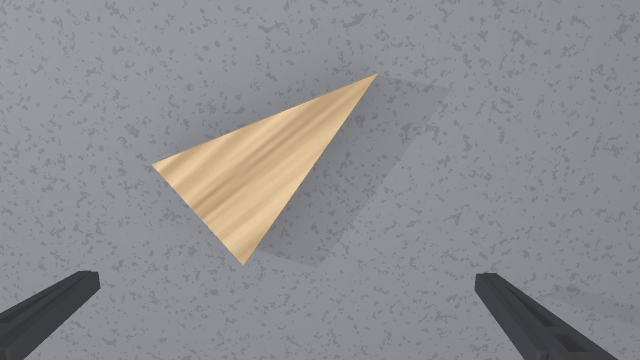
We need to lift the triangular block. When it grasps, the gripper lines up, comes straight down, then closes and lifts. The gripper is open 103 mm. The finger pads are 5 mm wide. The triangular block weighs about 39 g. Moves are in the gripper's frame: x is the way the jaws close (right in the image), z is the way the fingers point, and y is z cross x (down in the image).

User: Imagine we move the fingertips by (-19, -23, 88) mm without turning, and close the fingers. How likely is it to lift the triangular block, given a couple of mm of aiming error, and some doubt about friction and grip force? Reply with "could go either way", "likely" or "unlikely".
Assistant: likely

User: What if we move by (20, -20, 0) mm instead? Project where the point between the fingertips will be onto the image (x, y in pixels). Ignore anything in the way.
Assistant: (361, 210)

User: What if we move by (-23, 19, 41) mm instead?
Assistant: (237, 273)

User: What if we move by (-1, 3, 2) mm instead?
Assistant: (283, 287)

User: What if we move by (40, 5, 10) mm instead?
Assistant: (423, 280)

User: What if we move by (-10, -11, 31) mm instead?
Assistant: (265, 207)

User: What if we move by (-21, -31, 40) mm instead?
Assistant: (236, 145)

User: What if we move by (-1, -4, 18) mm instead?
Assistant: (287, 241)

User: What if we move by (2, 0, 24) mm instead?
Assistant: (297, 245)
